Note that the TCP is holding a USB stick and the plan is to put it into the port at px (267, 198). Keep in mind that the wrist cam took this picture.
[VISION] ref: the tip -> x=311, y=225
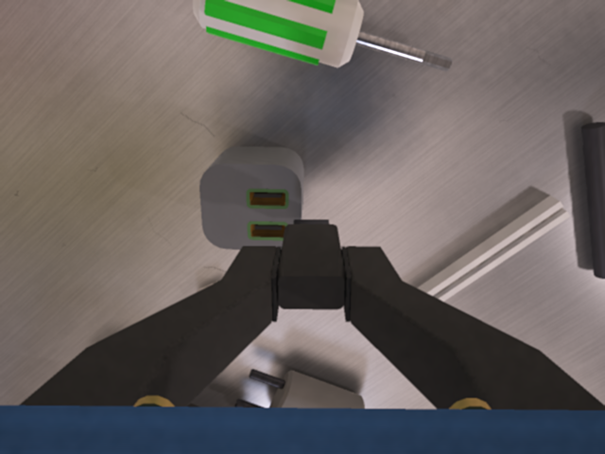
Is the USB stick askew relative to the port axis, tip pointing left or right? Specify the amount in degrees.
0°
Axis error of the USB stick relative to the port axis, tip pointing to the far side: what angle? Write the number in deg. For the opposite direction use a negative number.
3
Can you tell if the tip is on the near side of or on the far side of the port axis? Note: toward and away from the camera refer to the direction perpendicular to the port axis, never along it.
far side
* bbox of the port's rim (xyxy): [249, 191, 285, 206]
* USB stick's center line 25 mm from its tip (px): x=311, y=252
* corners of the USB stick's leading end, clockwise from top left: x=293, y=219, x=328, y=219, x=328, y=231, x=293, y=231
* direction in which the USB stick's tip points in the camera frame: [0.02, -0.32, 0.95]
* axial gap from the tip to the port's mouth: 0.0054 m
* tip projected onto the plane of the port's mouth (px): x=311, y=220
